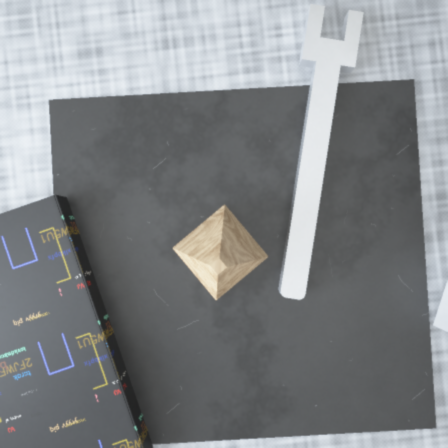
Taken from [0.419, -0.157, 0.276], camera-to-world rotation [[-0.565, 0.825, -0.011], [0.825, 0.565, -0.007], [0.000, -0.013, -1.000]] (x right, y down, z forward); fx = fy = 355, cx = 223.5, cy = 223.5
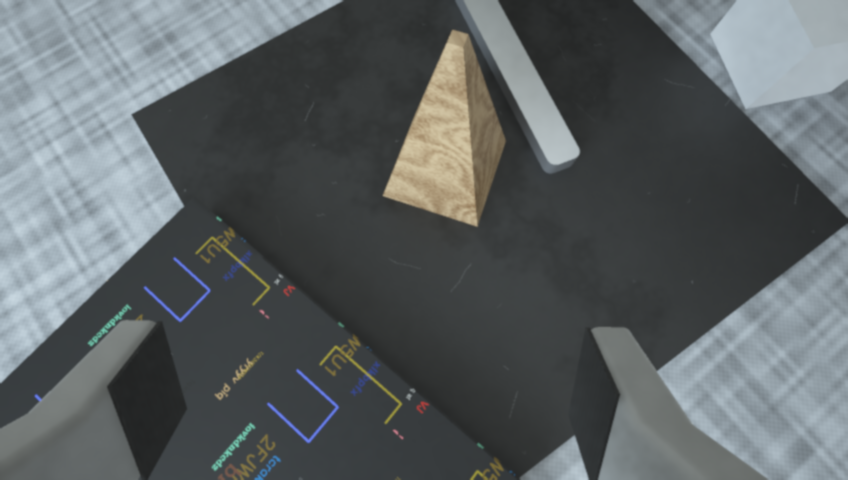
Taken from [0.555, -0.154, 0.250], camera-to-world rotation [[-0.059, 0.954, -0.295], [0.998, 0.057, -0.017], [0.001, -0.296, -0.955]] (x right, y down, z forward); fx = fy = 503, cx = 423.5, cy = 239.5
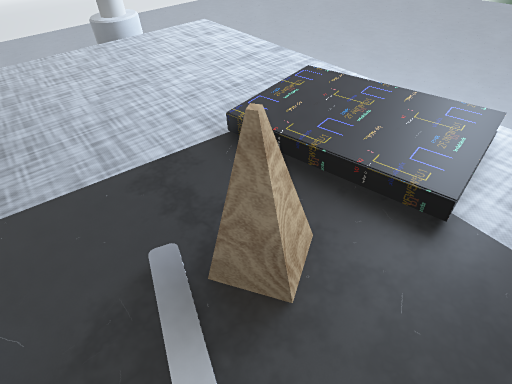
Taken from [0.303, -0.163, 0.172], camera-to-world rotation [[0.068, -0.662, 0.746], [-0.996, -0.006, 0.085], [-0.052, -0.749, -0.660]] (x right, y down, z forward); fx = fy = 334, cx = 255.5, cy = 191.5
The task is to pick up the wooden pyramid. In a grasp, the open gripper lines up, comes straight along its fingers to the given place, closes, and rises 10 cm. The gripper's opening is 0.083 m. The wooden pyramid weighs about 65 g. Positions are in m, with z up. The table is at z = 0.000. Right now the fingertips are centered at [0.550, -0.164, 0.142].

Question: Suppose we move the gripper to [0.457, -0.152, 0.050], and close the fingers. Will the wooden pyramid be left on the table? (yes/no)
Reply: yes
